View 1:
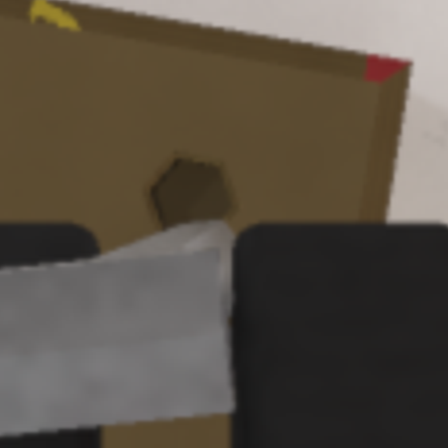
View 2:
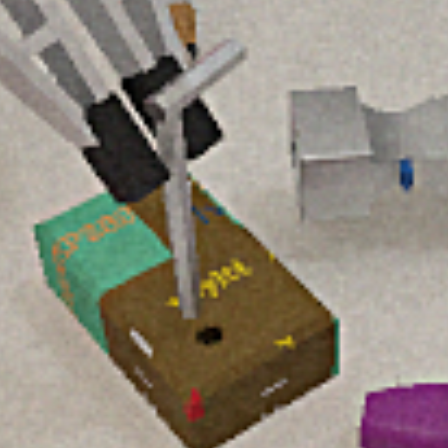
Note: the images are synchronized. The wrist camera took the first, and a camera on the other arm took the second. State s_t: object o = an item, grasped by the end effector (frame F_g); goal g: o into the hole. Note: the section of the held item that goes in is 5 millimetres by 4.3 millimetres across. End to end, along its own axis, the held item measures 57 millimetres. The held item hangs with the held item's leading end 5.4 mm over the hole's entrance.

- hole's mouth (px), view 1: (190,198)
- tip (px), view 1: (207,256)
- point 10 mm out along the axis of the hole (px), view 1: (182,199)
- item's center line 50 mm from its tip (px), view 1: (147,323)
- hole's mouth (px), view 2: (210,334)
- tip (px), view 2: (191,312)
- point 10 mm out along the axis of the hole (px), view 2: (206,302)
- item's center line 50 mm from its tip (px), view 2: (167,122)
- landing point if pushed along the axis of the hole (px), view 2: (193,329)
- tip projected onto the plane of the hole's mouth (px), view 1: (210,253)
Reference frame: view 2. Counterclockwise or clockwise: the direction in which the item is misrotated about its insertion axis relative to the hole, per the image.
counterclockwise
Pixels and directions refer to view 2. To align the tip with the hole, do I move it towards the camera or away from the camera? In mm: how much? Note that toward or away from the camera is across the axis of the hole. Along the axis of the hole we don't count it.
towards, 1.9 mm
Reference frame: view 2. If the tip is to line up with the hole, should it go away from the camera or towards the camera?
towards
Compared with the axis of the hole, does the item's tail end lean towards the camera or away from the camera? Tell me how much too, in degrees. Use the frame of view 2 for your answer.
0°
